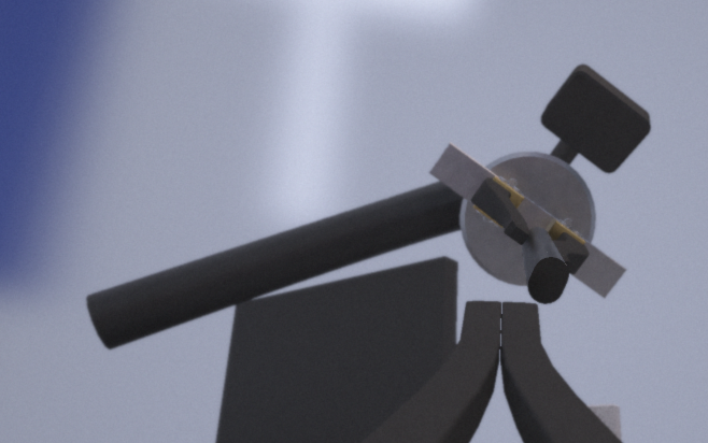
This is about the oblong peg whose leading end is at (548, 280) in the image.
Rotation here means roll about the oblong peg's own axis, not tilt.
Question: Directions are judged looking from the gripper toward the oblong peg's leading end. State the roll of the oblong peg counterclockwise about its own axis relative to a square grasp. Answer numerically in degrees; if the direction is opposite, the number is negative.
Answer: -12.6

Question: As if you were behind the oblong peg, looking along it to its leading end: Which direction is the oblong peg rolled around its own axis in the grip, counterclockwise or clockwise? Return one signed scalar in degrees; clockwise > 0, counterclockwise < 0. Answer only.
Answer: 12.6
